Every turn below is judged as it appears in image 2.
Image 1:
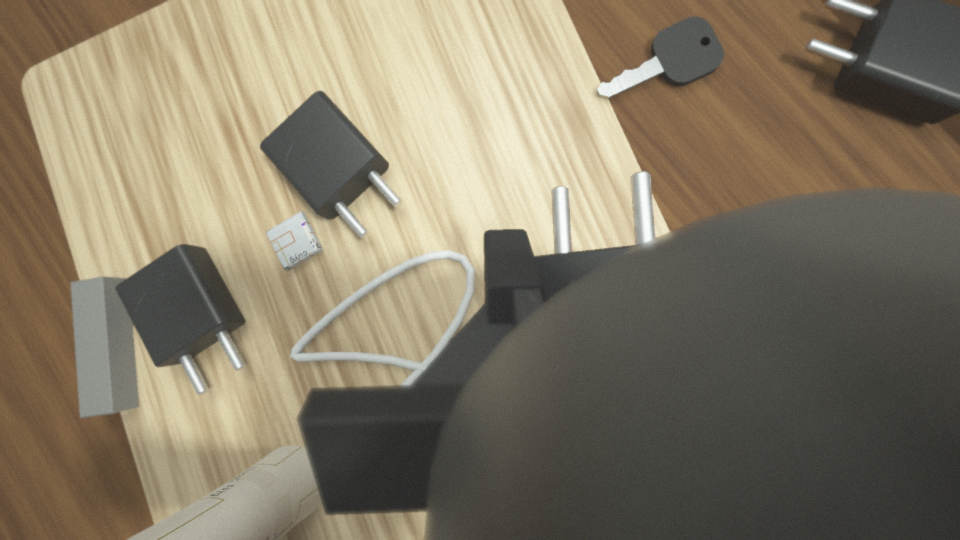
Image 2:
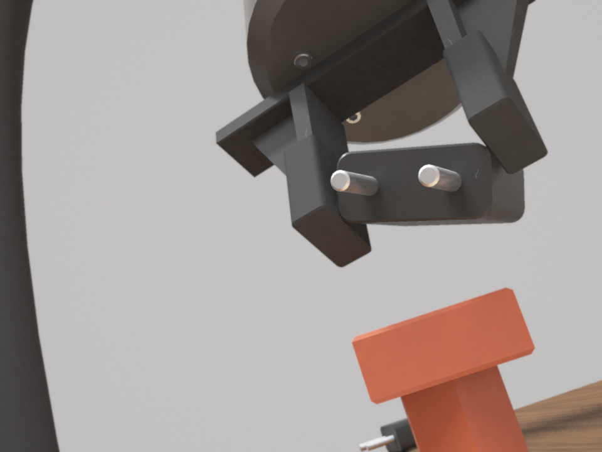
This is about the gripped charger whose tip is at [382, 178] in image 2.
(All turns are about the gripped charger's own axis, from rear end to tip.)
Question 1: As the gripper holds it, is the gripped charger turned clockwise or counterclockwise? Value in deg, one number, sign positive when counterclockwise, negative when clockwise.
-26
